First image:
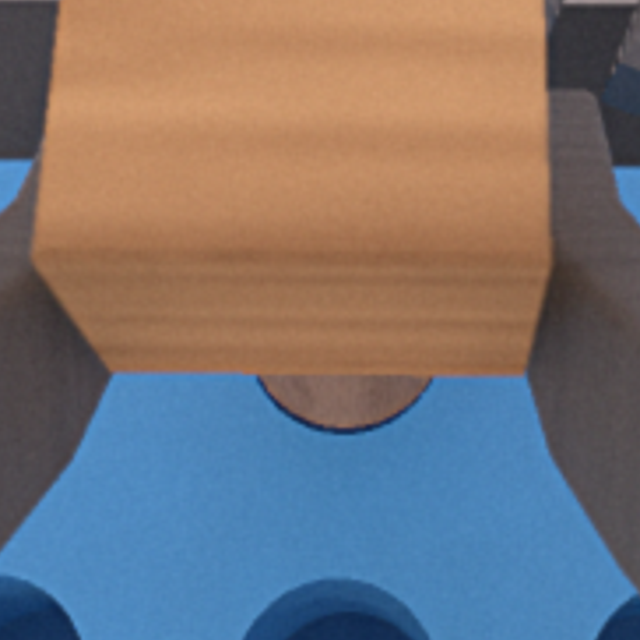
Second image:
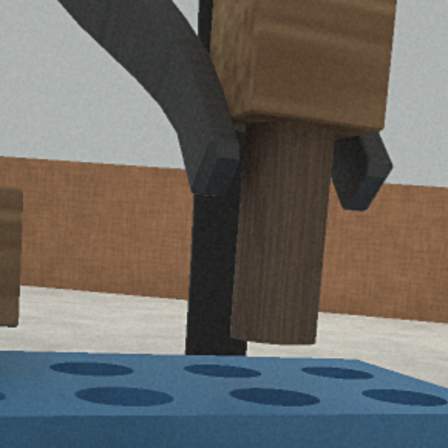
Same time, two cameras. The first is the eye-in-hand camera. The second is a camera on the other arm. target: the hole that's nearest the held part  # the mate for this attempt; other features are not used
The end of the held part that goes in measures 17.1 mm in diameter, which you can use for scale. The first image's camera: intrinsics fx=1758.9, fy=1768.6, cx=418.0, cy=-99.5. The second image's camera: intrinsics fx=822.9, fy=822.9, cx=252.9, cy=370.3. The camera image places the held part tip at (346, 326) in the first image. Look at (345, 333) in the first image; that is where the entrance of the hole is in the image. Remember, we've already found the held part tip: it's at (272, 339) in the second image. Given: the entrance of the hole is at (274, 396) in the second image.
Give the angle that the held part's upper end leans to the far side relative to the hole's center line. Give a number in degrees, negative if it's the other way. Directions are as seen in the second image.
0

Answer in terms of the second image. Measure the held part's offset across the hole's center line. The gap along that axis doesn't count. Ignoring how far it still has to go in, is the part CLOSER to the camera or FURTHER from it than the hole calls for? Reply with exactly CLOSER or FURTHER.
FURTHER
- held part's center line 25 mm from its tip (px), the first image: (334, 244)
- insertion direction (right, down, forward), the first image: [0.00, 0.45, 0.89]
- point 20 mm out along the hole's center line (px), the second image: (283, 296)
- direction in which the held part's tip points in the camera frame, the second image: [-0.08, 0.99, 0.15]
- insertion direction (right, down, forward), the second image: [-0.08, 0.99, 0.15]
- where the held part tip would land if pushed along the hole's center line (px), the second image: (268, 394)
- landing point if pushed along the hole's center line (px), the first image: (351, 355)
